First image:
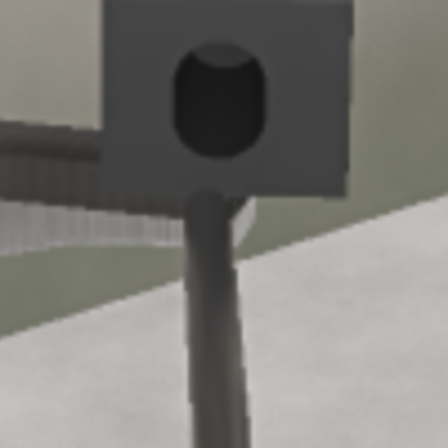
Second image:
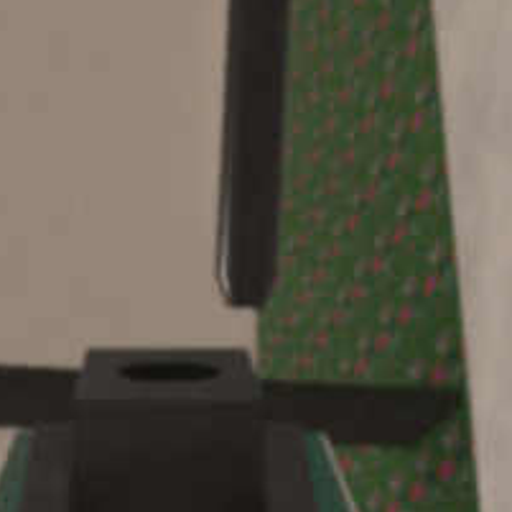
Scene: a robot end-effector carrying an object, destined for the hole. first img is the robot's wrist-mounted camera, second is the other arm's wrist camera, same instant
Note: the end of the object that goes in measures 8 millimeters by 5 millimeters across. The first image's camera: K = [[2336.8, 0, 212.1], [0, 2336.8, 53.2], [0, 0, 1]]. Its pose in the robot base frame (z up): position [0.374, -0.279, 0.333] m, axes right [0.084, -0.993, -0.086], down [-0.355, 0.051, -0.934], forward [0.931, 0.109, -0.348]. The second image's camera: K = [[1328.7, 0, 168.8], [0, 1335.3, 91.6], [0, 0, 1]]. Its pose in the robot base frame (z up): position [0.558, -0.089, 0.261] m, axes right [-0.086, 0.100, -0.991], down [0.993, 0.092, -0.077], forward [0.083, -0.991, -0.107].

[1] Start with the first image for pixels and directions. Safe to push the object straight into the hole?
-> Not yet. Swing the object's tail end 3° left and 2° to the near side, pivoting on its leading end. Shift the object 9.5 mm to the near side. Then push it straight in.
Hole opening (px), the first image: [219, 101]
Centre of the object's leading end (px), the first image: [205, 210]
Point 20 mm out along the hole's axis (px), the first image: [215, 161]
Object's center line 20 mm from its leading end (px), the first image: [211, 289]
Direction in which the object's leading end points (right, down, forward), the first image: [-0.03, -0.32, 0.95]
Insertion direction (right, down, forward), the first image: [0.02, -0.28, 0.96]
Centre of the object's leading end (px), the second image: [245, 307]
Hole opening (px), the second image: [169, 371]
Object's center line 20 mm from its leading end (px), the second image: [252, 146]
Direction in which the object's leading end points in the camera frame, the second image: [-0.05, 1.00, -0.03]
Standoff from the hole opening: 8.4 mm
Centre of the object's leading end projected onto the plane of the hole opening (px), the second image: [244, 374]
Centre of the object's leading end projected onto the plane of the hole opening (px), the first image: [207, 183]
